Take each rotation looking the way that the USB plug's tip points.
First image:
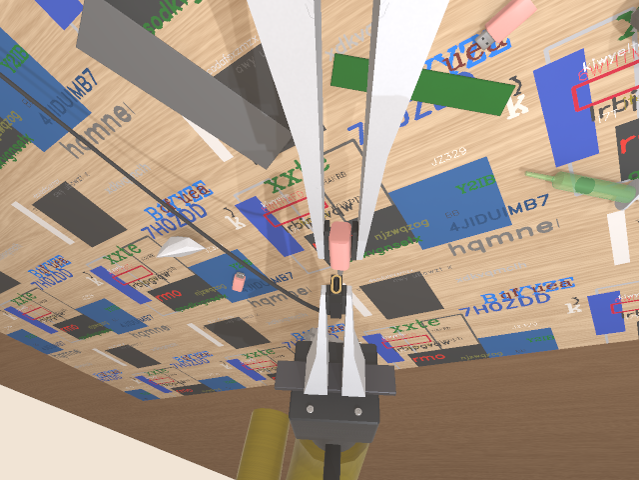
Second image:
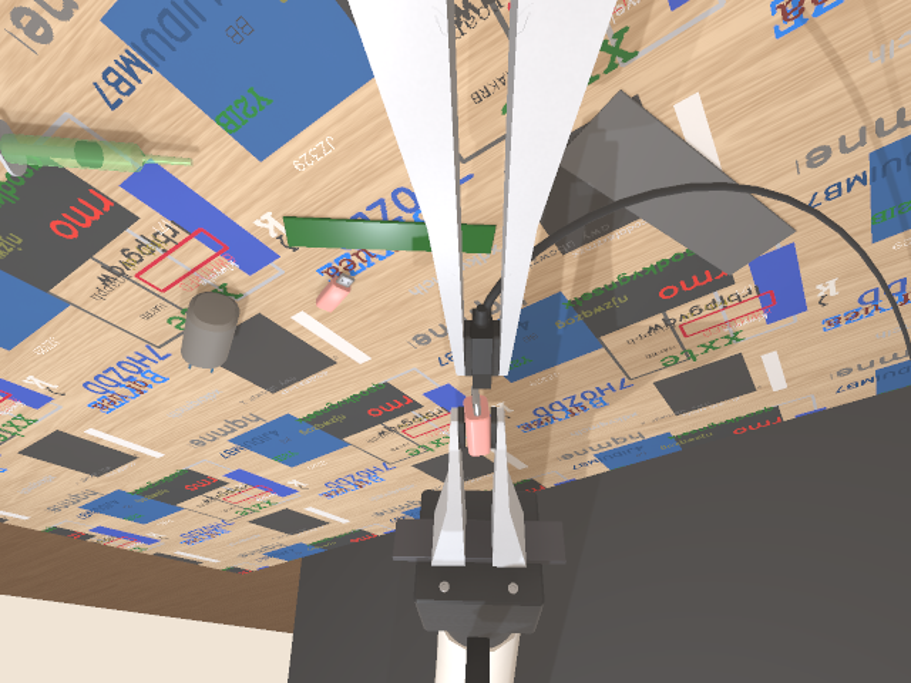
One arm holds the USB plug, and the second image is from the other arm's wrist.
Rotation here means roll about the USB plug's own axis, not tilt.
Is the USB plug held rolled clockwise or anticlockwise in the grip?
clockwise
